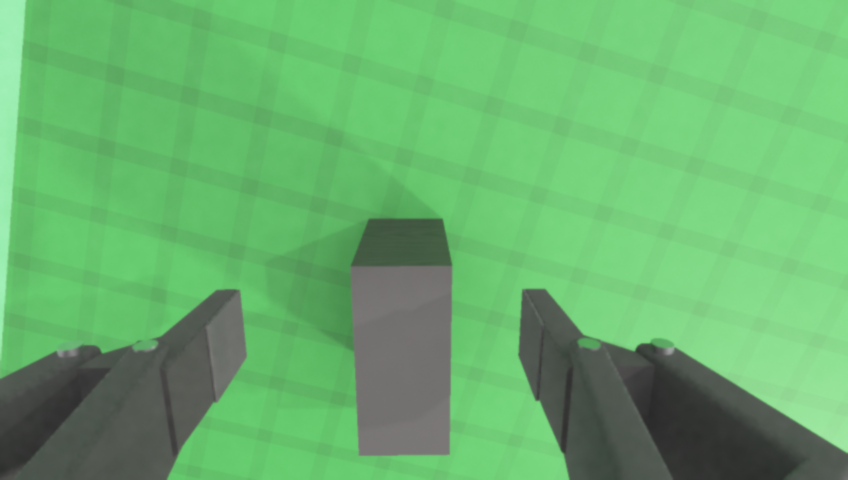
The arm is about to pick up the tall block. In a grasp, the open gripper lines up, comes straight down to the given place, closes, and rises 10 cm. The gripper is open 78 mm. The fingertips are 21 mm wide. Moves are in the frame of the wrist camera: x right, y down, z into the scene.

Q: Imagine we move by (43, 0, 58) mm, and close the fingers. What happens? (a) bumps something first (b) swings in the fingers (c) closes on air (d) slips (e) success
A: a
